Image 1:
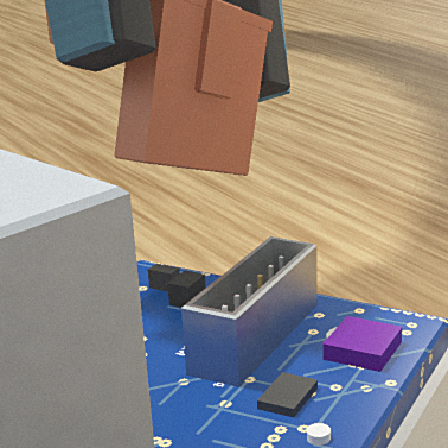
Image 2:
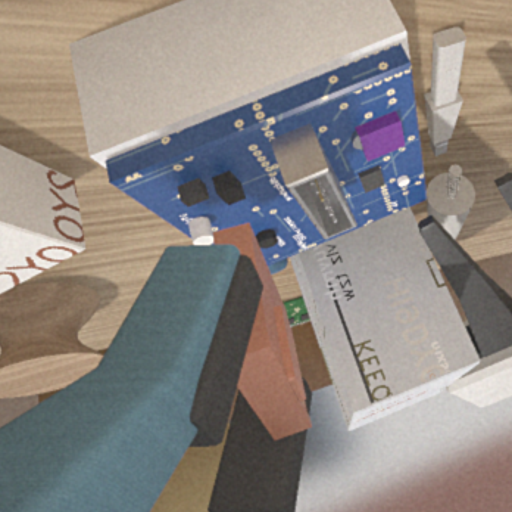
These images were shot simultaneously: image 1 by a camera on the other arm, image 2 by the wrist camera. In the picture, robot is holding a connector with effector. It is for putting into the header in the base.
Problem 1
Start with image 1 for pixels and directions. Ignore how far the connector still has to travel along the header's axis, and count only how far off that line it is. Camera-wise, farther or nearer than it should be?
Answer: Farther
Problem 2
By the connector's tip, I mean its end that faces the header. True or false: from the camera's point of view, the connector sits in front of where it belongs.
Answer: False
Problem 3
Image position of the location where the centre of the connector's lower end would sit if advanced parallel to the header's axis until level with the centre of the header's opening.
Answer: x=189, y=234
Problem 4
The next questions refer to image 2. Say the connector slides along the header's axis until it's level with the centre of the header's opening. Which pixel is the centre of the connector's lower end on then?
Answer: x=237, y=222
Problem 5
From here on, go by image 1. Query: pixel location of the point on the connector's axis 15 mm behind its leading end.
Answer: x=196, y=82
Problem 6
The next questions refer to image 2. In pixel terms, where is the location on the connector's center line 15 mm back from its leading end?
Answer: x=262, y=332
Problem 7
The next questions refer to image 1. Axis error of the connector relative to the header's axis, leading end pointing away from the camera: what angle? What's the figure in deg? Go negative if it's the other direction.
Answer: -18
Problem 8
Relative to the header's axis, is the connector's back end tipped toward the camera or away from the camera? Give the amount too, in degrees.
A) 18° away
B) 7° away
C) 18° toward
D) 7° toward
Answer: A
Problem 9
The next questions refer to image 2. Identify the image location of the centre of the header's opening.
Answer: x=326, y=209
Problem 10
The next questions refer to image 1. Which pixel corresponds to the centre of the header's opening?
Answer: x=254, y=272
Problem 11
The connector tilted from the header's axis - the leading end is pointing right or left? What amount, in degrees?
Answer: 10° left
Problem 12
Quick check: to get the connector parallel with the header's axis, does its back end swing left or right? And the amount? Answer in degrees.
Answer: 10° left
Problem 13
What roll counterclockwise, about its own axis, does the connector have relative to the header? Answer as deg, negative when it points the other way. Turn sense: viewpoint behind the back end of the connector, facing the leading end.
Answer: -10
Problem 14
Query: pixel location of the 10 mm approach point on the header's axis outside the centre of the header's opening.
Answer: x=252, y=217
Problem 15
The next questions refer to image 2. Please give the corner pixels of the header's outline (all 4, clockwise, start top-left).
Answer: x=293, y=187, x=325, y=174, x=352, y=226, x=328, y=237
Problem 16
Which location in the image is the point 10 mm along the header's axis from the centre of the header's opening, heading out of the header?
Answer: x=340, y=245
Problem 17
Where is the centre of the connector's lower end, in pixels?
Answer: x=253, y=274
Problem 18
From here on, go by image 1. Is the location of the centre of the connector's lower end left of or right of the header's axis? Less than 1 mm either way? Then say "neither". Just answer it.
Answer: left
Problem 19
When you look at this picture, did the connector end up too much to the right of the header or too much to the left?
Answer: left
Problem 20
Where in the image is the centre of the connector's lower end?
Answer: x=185, y=167
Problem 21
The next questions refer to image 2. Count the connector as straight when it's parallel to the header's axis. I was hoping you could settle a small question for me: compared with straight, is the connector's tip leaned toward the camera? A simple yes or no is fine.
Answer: No
